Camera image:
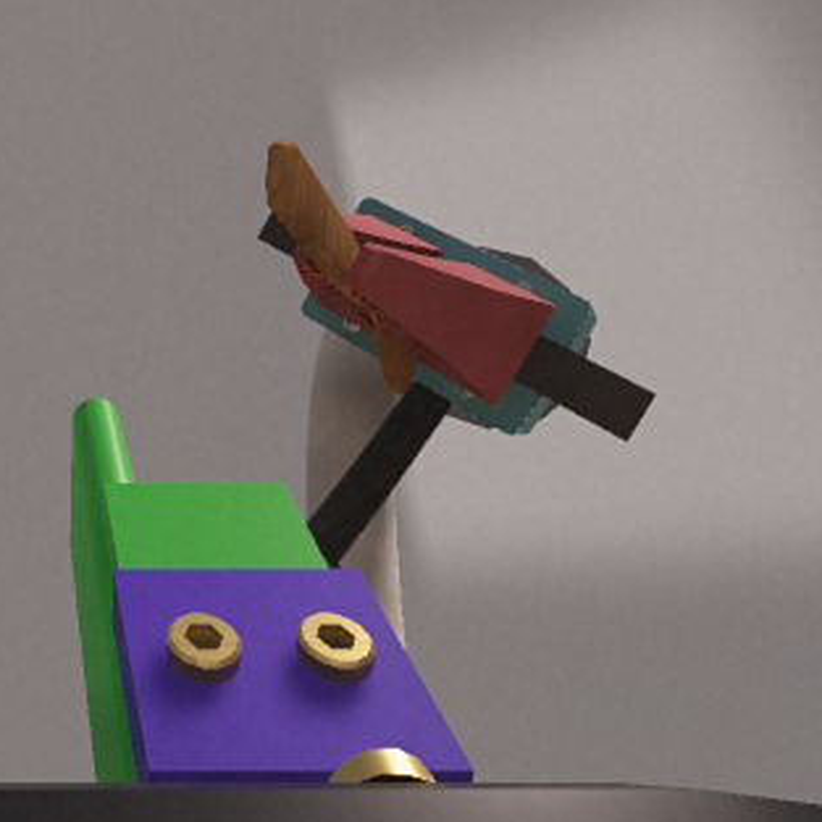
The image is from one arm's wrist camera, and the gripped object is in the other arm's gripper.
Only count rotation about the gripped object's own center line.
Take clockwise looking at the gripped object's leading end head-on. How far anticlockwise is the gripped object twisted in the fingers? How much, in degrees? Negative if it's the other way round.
28
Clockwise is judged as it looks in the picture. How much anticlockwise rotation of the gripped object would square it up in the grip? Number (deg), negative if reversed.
-28
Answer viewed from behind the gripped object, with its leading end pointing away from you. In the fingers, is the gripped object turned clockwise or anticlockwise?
Clockwise
